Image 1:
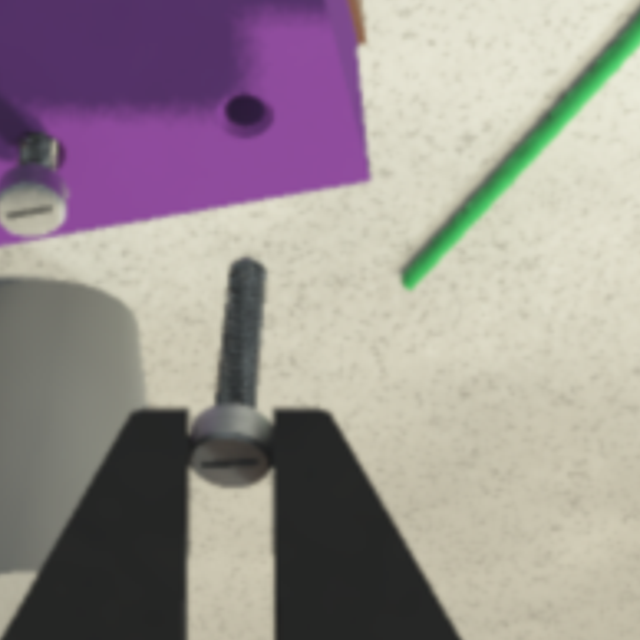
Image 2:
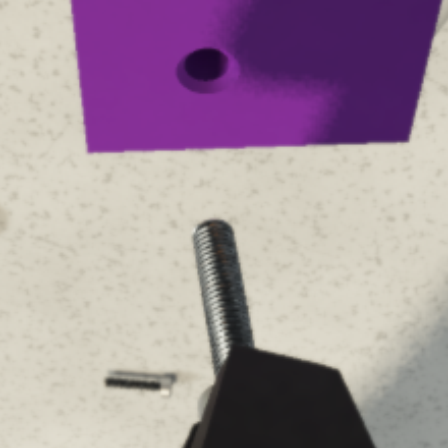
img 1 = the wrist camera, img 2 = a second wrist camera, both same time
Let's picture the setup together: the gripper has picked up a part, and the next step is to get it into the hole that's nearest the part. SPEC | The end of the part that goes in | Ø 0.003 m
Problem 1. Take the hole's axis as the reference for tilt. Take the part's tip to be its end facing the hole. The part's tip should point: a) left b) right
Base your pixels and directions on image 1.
a

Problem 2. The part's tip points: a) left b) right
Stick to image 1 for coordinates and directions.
b

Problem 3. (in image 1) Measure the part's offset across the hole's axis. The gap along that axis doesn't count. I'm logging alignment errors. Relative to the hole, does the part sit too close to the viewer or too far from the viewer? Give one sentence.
It sits too far from the viewer.

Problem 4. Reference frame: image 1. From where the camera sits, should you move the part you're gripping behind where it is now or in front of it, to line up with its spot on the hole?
In front
